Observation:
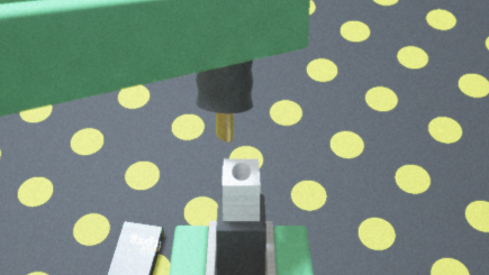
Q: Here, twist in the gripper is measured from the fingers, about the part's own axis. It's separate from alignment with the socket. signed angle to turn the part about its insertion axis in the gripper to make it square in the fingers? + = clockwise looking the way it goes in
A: -22.4°

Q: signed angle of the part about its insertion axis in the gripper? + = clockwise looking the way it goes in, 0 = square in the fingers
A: +22.4°

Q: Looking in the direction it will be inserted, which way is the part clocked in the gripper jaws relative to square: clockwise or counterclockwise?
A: Clockwise

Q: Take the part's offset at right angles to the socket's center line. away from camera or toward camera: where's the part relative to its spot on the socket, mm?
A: away from camera, 11.2 mm

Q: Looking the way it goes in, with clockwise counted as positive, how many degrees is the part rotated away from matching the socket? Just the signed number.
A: -22.3

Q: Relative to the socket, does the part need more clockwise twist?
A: Yes.

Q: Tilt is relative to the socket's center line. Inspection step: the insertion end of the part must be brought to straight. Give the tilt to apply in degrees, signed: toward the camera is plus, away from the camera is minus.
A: -6.3°

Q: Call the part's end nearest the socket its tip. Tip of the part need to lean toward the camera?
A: No

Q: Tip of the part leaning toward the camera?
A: Yes

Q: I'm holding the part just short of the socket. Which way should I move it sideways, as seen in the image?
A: Right.

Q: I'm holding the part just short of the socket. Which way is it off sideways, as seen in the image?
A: Left.
